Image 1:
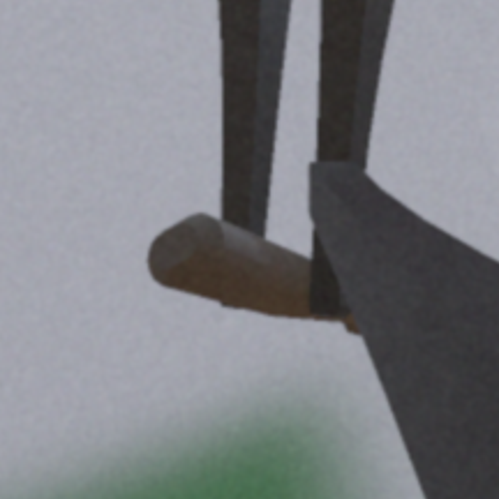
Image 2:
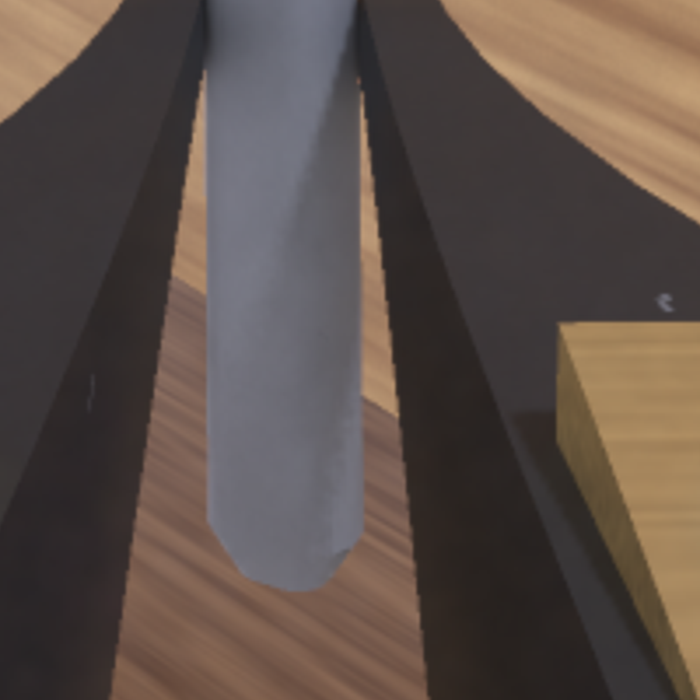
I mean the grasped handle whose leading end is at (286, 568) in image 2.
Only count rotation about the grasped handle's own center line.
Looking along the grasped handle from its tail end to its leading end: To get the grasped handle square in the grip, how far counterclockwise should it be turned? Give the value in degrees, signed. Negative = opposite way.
30
